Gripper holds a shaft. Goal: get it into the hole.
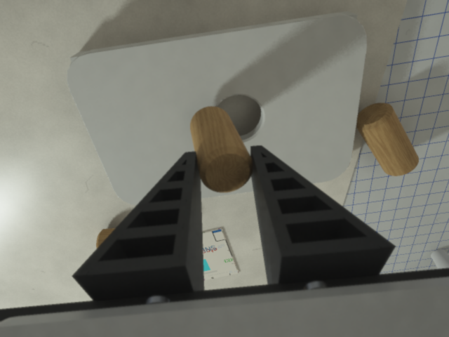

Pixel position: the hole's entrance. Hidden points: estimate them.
(238, 119)
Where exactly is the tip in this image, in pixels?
(210, 124)
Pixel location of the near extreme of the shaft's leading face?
(207, 109)
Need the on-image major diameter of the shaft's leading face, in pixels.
33
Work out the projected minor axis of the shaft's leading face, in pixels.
30
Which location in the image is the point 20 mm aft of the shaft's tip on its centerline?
(216, 142)
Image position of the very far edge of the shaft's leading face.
(212, 139)
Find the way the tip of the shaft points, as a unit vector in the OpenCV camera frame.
[-0.18, -0.52, 0.84]
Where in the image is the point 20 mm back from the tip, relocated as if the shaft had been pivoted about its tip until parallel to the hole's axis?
(210, 144)
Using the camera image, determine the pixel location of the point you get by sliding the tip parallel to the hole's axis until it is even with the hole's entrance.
(210, 119)
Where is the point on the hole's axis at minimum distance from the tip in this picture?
(239, 124)
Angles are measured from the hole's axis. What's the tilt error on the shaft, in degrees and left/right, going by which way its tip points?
8° left
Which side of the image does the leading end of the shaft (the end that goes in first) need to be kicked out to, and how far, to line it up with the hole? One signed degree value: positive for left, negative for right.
-8°
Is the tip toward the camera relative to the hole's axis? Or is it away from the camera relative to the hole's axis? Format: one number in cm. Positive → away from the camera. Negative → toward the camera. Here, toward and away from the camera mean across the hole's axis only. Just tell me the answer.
-0.2
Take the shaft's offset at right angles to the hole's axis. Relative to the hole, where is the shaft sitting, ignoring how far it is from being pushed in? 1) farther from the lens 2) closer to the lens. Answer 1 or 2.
2
